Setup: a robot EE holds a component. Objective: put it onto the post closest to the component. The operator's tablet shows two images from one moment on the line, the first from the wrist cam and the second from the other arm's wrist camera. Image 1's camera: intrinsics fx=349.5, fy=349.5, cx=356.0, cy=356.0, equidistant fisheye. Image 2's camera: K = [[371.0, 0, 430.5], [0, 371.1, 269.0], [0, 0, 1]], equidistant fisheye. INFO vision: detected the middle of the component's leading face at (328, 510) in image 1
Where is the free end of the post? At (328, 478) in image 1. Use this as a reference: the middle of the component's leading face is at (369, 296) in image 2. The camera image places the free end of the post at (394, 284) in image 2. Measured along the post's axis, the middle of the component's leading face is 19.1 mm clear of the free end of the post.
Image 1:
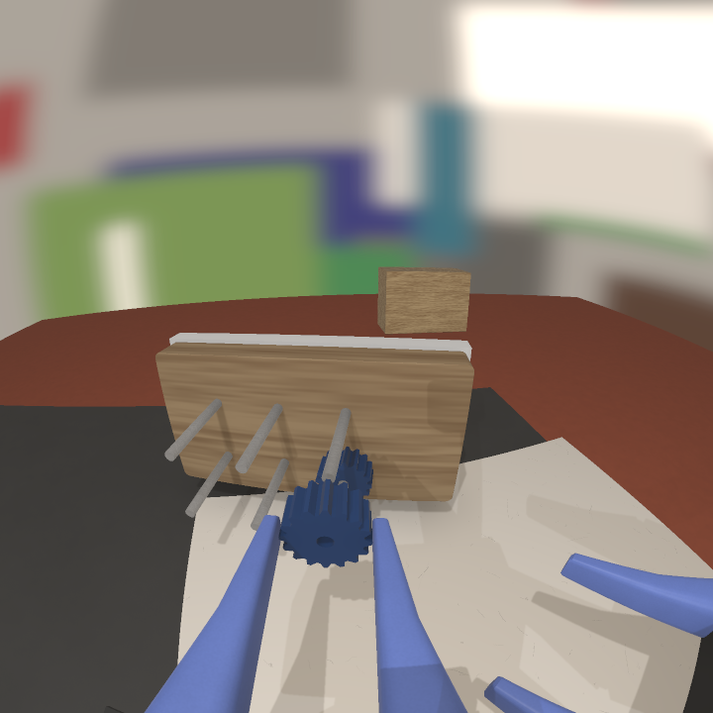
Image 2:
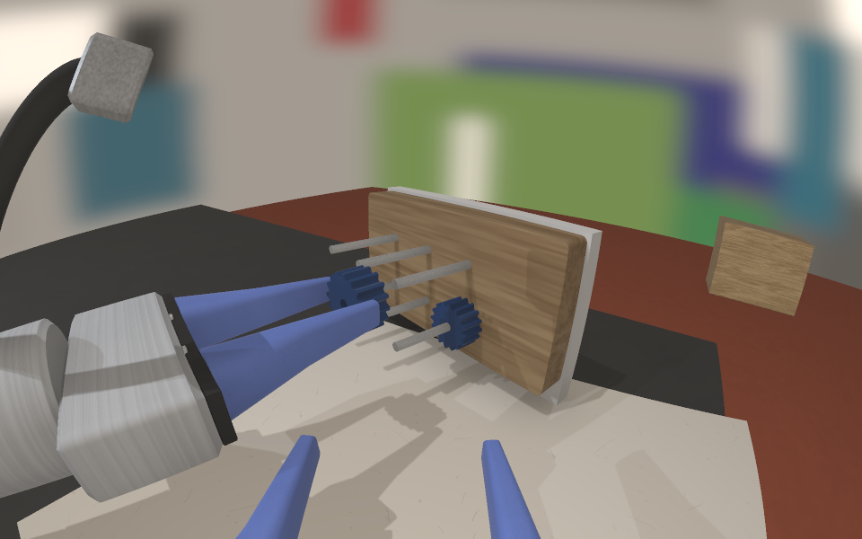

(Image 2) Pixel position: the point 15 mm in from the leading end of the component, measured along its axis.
(347, 304)
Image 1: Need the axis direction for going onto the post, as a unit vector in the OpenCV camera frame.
[0.10, -0.35, 0.93]
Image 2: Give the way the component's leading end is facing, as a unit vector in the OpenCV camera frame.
[0.69, -0.23, 0.68]
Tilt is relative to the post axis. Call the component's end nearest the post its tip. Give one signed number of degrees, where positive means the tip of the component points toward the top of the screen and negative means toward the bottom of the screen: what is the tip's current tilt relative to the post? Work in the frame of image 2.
2.6
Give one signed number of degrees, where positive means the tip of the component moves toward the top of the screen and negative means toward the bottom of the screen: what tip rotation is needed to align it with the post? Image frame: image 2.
-2.6
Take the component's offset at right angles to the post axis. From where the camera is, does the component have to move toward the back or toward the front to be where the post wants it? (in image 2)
back
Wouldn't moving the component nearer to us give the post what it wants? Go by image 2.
No
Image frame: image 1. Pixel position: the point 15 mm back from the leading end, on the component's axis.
(325, 537)
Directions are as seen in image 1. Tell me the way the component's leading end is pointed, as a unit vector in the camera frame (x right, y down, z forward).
[0.00, -0.35, 0.94]
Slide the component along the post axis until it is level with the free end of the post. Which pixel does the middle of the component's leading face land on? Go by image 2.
(397, 288)
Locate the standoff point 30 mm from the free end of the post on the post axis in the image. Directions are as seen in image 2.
(349, 296)
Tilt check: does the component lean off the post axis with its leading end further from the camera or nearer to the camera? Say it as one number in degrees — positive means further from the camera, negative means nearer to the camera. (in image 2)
5.3
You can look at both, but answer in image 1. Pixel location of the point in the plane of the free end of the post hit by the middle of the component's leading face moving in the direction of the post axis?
(335, 481)
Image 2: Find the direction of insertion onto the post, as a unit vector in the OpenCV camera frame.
[0.76, -0.20, 0.61]
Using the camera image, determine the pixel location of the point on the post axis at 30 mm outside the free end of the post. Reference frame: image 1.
(315, 526)
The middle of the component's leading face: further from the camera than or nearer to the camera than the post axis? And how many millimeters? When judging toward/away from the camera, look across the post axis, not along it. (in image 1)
further, 0.7 mm
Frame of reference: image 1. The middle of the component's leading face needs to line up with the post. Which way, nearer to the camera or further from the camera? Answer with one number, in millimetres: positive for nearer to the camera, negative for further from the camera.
0.7
